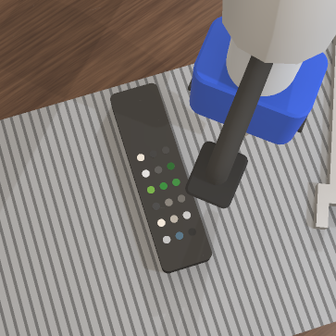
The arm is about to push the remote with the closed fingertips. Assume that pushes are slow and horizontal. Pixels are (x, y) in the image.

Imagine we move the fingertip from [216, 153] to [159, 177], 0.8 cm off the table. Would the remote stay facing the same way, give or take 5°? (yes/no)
yes
